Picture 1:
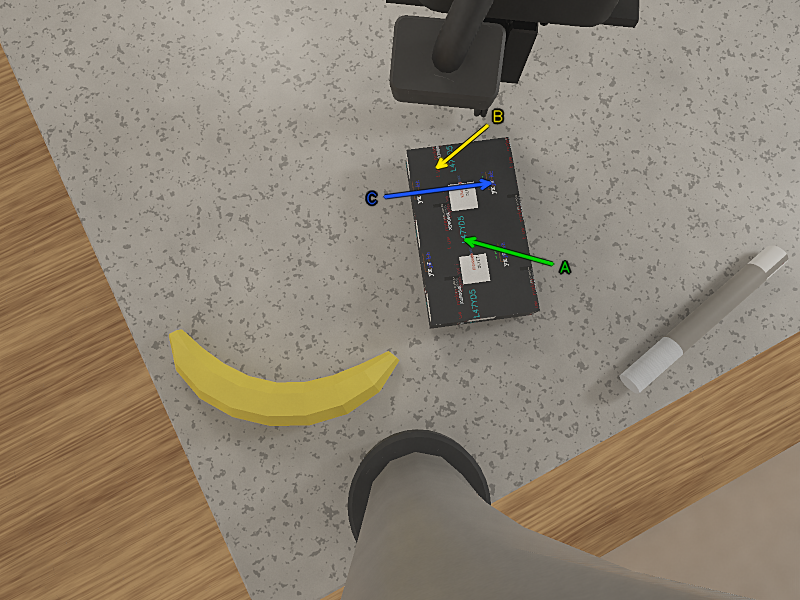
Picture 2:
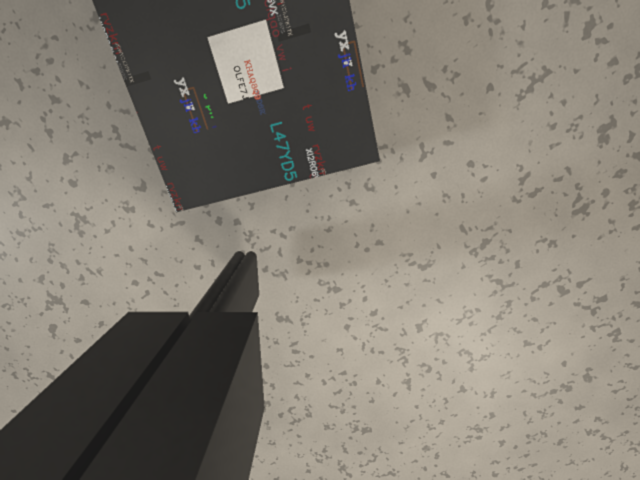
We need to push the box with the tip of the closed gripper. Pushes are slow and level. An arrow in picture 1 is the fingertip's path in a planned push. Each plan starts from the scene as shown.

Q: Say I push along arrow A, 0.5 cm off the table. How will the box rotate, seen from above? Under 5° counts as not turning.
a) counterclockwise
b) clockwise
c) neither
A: b

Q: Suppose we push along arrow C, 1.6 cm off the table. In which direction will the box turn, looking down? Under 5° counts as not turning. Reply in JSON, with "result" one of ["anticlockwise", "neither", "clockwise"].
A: {"result": "clockwise"}
